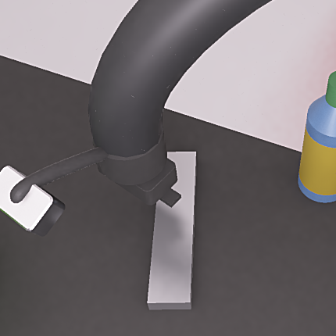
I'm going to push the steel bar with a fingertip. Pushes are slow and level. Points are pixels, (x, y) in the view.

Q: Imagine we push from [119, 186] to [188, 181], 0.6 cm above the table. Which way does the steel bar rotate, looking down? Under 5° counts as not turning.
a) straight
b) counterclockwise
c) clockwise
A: c

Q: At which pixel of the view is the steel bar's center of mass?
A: [174, 223]

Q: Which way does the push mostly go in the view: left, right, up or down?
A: right
